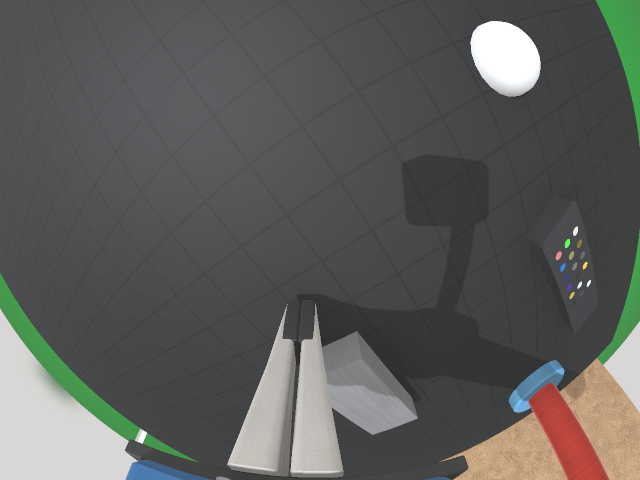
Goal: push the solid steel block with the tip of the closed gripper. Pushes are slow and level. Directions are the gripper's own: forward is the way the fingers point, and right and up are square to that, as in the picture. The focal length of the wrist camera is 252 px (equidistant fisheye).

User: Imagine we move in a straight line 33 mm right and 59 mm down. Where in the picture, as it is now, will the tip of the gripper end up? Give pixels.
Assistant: (351, 373)

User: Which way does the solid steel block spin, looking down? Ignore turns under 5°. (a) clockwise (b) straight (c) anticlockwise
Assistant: b
